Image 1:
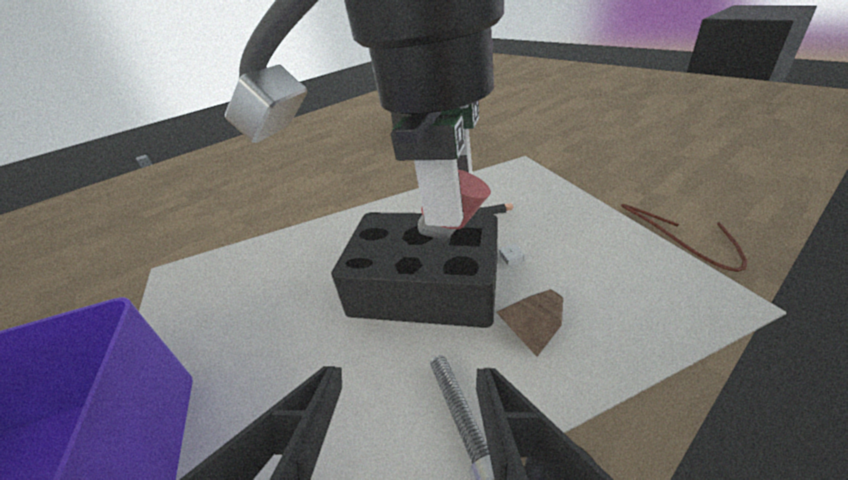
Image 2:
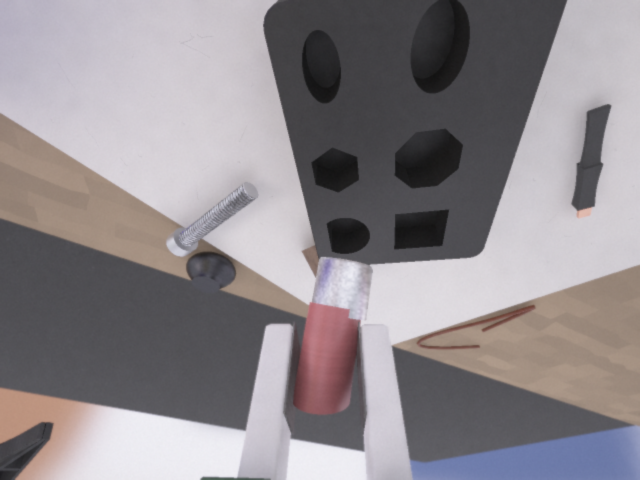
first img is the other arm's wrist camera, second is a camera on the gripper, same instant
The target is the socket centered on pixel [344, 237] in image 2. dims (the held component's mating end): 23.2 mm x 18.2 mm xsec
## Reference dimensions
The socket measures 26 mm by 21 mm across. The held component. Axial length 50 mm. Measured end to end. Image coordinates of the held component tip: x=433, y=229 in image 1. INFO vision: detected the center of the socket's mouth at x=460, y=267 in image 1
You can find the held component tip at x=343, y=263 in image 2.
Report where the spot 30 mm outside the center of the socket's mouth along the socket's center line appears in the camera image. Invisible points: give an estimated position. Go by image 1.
x=458, y=234
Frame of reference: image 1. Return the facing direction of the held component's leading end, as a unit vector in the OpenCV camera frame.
[-0.38, 0.51, 0.77]
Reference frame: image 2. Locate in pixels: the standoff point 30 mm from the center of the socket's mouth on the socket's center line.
x=345, y=284
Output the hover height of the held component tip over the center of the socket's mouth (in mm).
32.6 mm
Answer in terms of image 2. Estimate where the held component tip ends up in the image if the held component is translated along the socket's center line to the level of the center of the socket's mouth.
x=343, y=211
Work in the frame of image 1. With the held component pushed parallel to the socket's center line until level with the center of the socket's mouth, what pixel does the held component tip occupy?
x=437, y=265
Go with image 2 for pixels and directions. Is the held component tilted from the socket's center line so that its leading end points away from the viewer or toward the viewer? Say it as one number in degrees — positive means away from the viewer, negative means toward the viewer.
-33
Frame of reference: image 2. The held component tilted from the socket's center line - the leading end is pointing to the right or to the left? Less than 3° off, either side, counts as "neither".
right
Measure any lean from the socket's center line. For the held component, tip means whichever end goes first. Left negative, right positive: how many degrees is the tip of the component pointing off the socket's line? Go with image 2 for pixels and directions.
10°
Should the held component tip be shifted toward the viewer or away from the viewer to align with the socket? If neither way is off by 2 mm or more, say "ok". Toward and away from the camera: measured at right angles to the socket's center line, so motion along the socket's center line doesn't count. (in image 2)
away
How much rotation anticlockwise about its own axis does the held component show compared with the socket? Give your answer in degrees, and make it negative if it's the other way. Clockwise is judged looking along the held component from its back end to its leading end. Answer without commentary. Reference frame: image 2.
10
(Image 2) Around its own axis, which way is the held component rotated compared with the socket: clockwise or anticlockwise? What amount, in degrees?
anticlockwise, 10°
